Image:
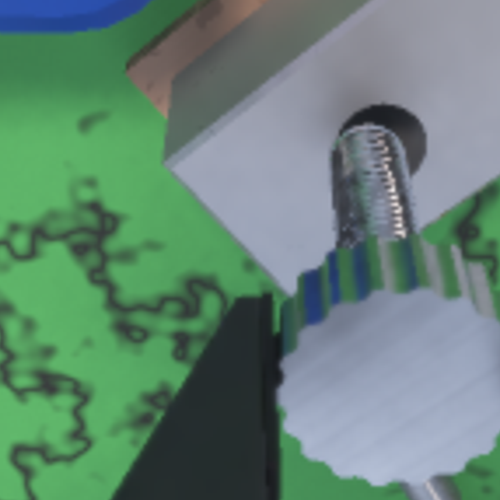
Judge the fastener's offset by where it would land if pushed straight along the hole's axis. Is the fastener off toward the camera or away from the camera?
toward the camera
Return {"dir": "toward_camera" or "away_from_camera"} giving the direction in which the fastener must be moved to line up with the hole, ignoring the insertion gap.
{"dir": "away_from_camera"}
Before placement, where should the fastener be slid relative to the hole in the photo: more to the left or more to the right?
It should be slid more to the right.
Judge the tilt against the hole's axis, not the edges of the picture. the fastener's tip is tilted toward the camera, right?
yes
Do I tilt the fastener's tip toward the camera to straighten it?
No.
